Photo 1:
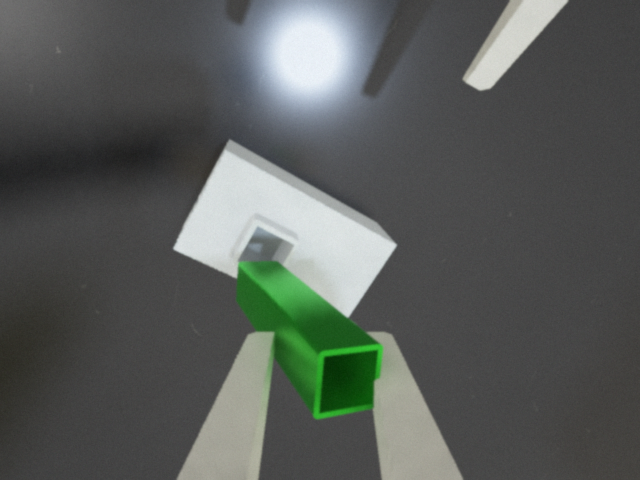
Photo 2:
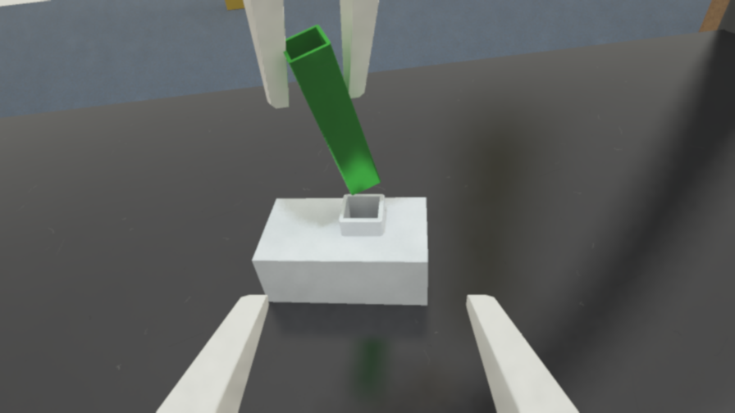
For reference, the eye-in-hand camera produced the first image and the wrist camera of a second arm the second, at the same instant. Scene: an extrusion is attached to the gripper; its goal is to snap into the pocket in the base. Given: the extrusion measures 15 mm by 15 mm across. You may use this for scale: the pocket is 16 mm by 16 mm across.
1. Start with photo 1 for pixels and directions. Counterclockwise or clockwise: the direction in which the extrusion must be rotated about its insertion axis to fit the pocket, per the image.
clockwise
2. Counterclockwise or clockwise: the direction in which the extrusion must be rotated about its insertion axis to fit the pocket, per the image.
clockwise
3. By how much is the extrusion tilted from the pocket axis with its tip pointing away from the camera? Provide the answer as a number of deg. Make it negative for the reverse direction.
7
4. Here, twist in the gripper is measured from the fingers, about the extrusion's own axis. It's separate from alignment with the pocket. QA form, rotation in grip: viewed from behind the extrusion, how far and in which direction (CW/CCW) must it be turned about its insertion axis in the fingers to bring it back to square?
5° CCW
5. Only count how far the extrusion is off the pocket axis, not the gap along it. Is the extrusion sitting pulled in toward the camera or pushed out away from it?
Pushed out away from the camera, 6 mm.
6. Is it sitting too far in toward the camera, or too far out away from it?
Too far out away from it
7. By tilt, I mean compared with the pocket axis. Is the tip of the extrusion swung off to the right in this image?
No.
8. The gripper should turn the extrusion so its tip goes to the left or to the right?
So the tip goes to the right.
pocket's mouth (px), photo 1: (266, 253)
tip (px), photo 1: (257, 281)
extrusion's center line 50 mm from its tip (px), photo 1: (310, 339)
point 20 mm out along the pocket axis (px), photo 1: (268, 275)
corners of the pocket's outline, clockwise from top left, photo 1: (257, 225), (294, 244), (274, 278), (236, 261)
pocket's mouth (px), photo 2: (362, 207)
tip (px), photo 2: (361, 178)
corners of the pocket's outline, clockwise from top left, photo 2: (347, 196), (380, 196), (377, 218), (342, 218)
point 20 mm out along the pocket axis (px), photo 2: (357, 172)
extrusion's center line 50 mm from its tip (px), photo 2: (325, 93)
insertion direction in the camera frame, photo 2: [0.08, 0.76, 0.65]
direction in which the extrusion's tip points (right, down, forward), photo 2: [0.25, 0.57, 0.78]
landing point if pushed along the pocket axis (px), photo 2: (363, 197)
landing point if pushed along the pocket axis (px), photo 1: (257, 268)
